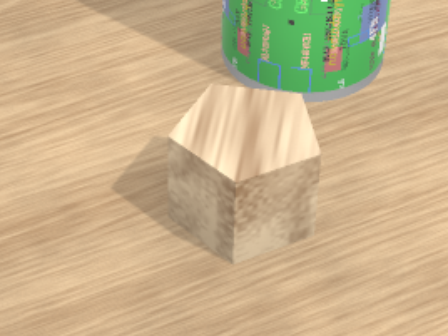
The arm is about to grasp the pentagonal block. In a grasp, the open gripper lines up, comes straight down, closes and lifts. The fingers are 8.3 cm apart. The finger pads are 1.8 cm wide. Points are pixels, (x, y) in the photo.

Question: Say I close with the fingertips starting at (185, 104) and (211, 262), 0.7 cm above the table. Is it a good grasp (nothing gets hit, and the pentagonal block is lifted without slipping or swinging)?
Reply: Yes.
